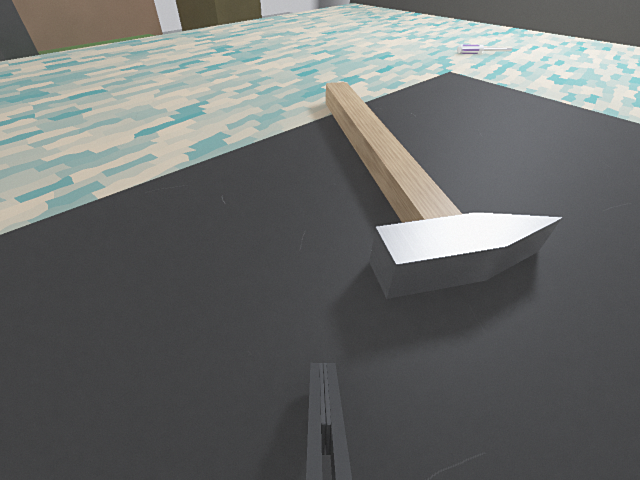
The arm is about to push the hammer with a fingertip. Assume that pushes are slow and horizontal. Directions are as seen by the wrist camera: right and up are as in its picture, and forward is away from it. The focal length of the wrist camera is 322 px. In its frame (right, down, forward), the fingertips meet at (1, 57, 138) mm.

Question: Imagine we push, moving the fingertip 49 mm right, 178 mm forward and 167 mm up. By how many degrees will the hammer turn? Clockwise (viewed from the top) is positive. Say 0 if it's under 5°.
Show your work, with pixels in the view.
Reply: The push goes from (322, 373) to (370, 128).
In the view, it goes mostly up.
The center of mass is at (437, 230). Projected to the push's height, it's at (434, 239).
The push's line passes left of the center of mass.
Pushing up, left of the center of mass, turns it clockwise.
Answer: 10

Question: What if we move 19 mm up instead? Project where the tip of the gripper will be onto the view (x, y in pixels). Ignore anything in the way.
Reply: (322, 330)
